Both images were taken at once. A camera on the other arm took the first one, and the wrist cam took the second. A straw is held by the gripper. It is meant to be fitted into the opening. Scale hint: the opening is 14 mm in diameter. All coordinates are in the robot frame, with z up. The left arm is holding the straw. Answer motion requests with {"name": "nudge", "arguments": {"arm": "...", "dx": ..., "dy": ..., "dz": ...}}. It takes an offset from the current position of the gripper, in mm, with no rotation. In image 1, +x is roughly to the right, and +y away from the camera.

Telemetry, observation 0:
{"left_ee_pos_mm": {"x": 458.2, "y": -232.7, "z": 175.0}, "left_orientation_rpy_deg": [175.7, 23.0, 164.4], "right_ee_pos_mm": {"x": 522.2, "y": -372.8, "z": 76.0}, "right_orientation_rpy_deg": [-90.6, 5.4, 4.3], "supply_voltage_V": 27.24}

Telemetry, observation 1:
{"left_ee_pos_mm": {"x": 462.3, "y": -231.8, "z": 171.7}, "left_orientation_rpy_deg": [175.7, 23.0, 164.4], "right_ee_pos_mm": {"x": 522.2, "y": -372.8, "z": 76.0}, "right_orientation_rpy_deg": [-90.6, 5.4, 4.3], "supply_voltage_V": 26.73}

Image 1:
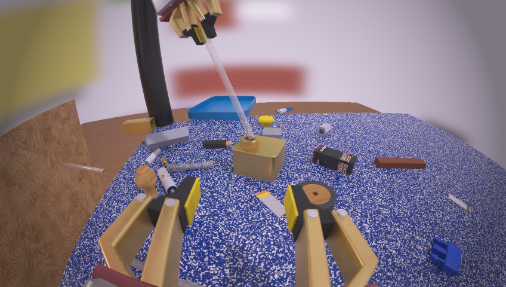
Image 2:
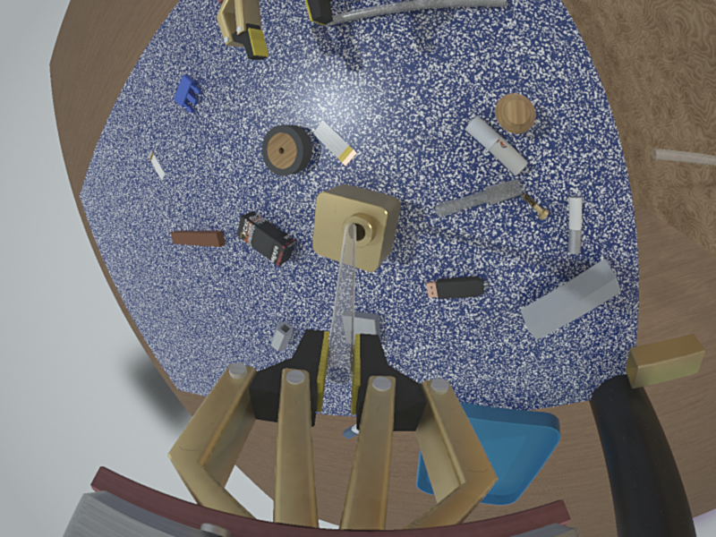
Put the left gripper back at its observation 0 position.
{"name": "nudge", "arguments": {"arm": "left", "dx": -4.1, "dy": -0.9, "dz": 3.3}}

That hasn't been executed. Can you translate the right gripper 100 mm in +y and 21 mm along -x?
{"name": "nudge", "arguments": {"arm": "right", "dx": -21.0, "dy": 100.0, "dz": 0.0}}
